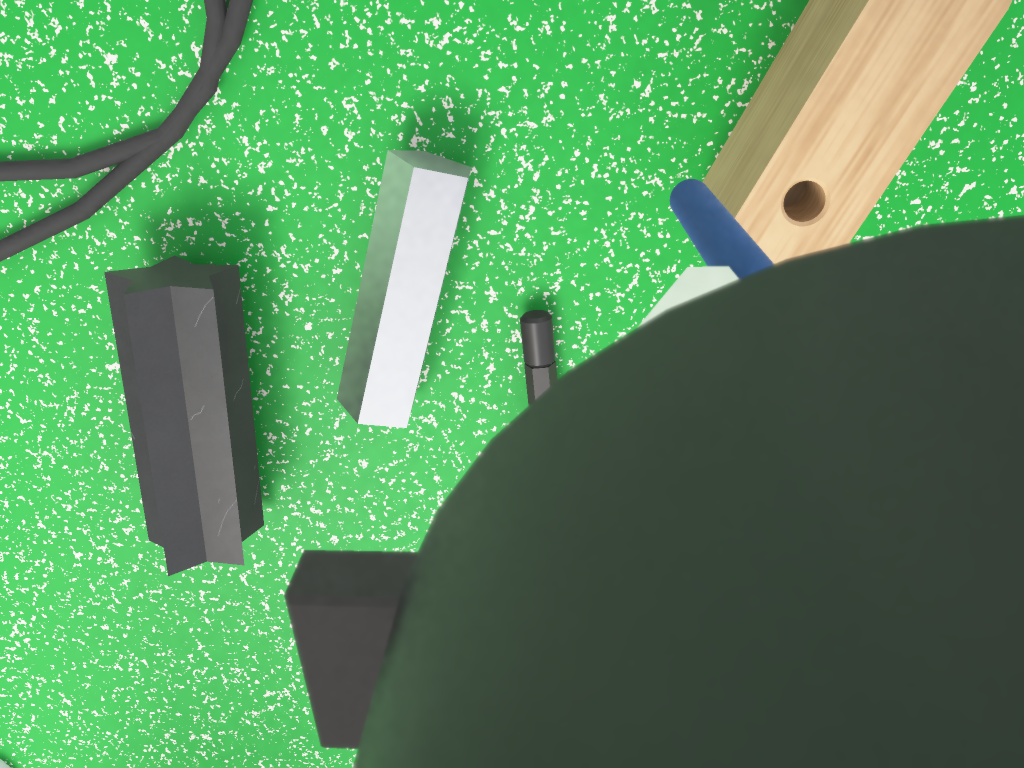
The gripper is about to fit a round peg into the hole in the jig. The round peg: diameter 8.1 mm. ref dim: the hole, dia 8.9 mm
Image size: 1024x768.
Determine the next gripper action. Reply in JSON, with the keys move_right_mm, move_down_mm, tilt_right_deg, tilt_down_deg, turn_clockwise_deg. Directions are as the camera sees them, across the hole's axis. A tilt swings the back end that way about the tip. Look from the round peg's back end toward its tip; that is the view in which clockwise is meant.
{"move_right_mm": 27.1, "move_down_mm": 3.4, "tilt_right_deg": 0, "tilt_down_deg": 0, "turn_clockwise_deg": 0}
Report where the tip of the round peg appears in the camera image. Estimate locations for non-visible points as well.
[689, 198]
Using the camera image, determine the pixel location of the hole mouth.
[805, 202]
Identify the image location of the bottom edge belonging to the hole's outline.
[802, 222]
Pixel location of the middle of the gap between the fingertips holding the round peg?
[755, 291]
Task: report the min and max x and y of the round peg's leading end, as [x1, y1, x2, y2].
[671, 180, 707, 215]
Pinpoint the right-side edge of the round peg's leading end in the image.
[707, 198]
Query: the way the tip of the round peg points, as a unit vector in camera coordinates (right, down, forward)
[0.02, -0.42, 0.91]
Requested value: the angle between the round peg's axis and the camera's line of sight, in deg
16°
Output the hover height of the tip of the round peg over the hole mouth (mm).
11.8 mm
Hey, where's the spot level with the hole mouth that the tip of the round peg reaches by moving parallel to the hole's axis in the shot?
[680, 186]
